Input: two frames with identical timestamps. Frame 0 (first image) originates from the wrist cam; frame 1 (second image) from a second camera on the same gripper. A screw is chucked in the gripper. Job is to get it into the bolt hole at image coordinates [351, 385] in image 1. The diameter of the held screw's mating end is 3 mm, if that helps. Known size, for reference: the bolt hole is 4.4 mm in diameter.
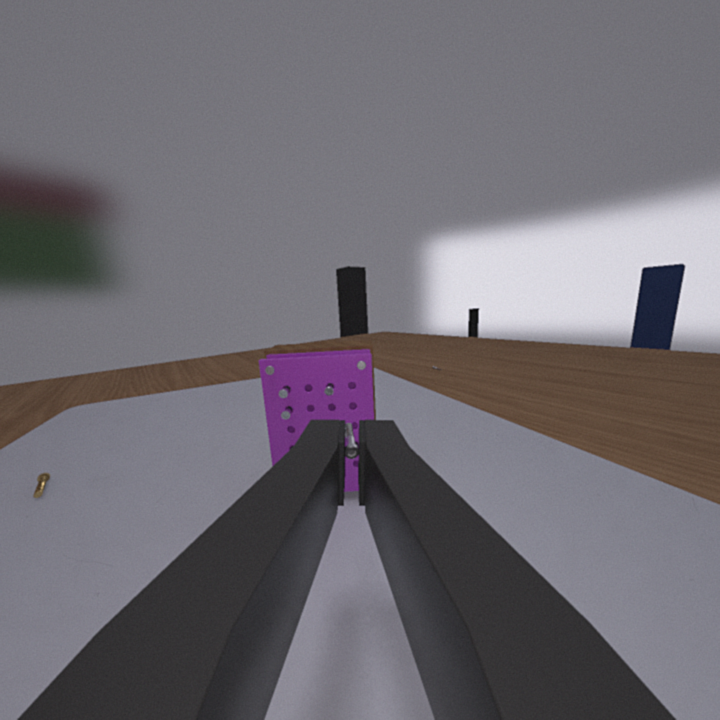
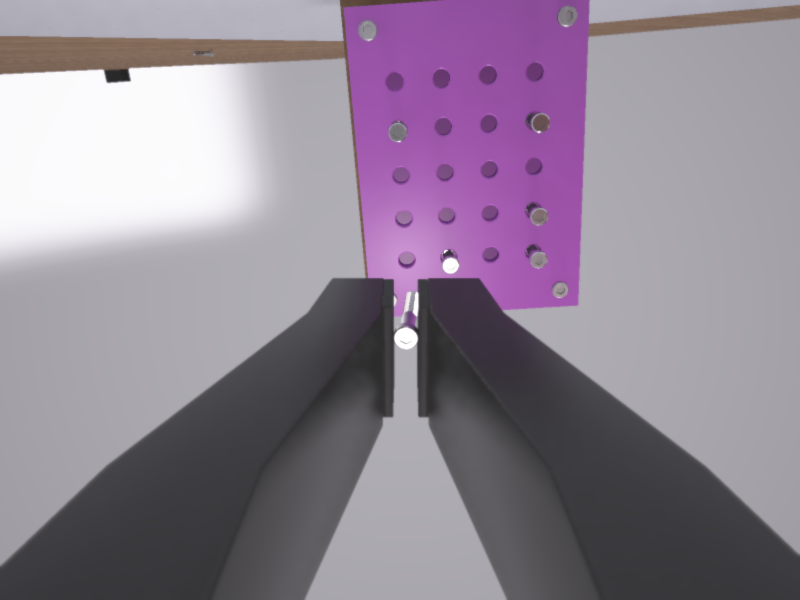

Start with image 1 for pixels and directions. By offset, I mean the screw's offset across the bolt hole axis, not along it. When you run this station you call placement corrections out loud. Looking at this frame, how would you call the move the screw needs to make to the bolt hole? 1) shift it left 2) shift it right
2

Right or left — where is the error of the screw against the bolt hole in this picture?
Left

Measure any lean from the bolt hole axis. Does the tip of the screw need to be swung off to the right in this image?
Yes.

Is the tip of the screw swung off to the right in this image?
No.

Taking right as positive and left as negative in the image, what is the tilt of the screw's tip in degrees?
-4°

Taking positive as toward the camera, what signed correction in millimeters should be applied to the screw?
+4.2 mm

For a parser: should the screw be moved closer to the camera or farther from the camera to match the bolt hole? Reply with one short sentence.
It should be moved closer to the camera.

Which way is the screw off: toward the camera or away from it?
Away from the camera, 4.2 mm.
